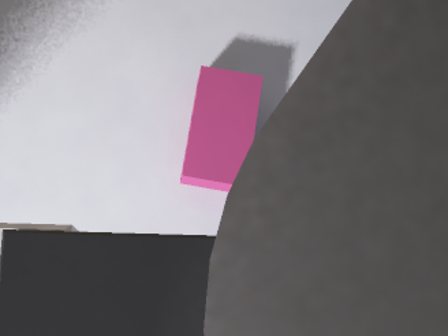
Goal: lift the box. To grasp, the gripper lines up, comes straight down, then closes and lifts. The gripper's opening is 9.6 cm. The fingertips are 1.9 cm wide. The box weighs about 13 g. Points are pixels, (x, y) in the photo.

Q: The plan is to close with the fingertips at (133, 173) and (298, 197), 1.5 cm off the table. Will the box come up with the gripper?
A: Yes.
